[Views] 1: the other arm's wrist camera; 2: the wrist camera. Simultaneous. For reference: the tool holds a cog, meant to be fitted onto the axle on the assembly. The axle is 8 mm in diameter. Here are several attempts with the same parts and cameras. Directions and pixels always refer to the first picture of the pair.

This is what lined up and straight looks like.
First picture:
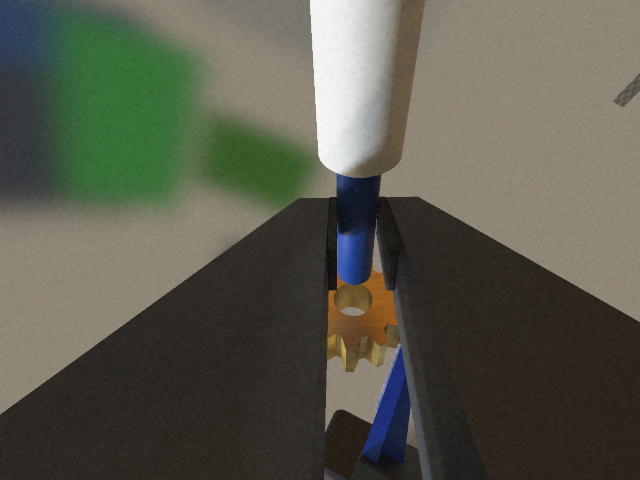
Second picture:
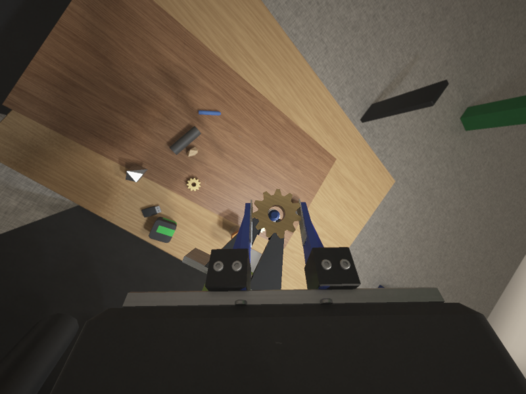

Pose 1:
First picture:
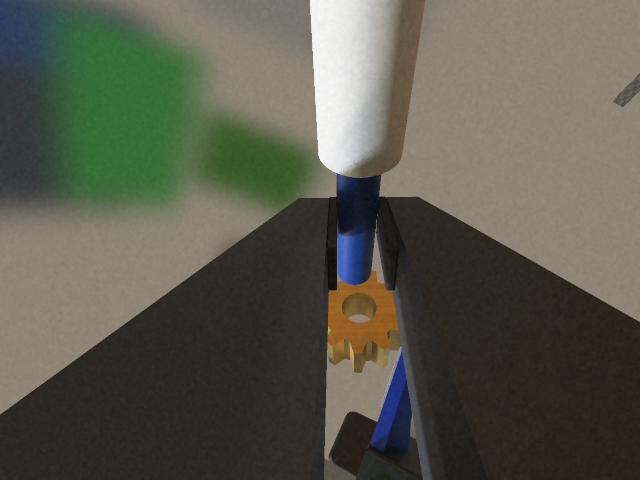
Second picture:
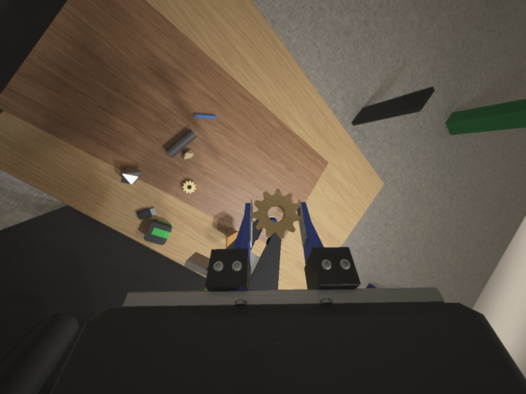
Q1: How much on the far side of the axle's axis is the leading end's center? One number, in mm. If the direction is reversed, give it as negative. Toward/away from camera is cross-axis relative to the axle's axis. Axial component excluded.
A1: +4.7

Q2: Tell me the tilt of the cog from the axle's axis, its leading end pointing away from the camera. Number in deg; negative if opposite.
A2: +1
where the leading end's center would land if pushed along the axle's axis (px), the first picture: (362, 260)

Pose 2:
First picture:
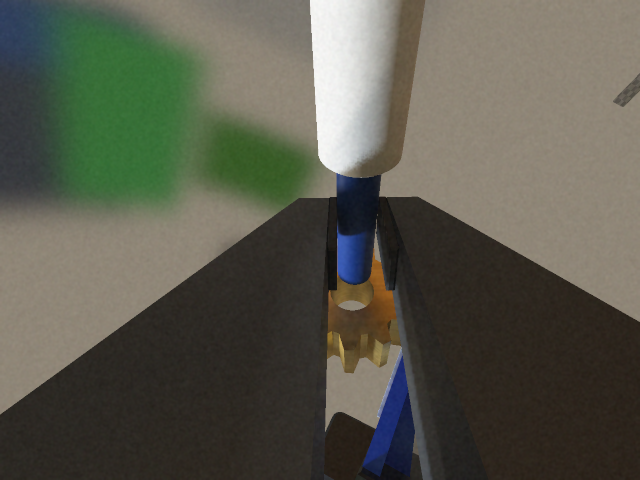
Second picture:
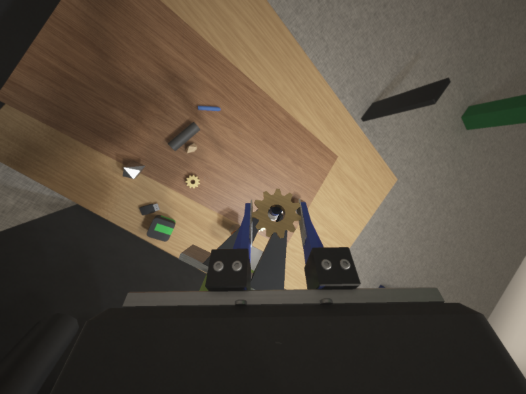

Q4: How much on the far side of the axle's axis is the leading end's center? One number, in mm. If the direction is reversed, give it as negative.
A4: -4.3

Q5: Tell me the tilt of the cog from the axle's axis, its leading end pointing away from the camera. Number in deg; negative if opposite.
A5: -1
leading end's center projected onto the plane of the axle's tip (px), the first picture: (352, 289)

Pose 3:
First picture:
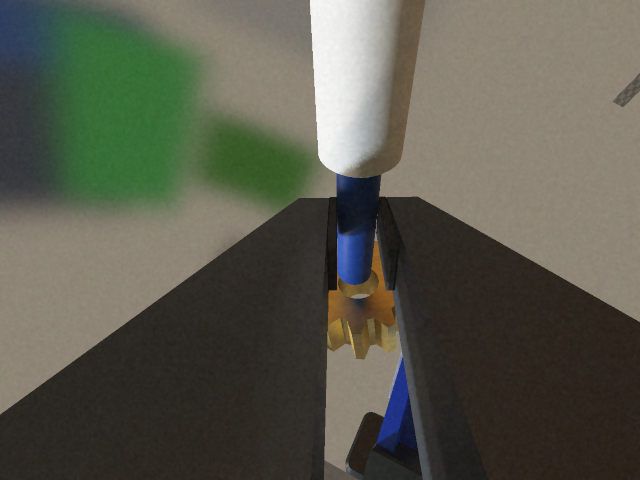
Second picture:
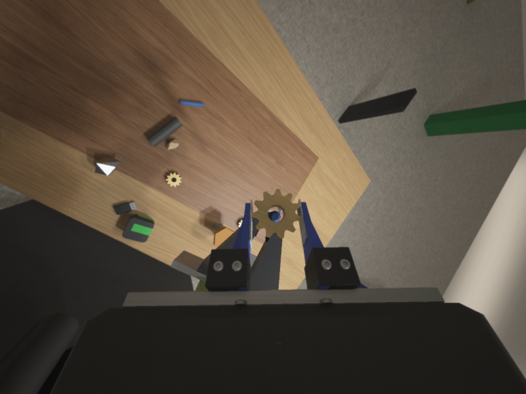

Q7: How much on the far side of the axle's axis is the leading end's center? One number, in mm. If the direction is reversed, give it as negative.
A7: +1.0

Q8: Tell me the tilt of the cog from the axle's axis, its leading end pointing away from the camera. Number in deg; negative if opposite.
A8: +1
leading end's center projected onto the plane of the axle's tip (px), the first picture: (358, 272)

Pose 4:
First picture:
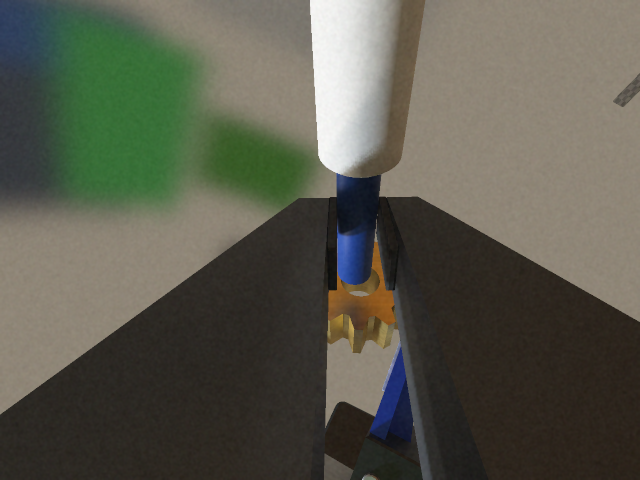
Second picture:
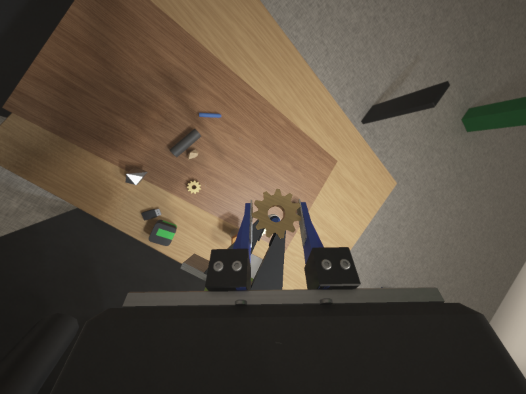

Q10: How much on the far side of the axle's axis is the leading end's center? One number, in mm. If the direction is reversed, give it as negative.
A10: +4.1

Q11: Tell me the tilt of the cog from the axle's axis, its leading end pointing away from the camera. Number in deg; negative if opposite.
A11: 0
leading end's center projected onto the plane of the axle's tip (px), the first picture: (361, 262)
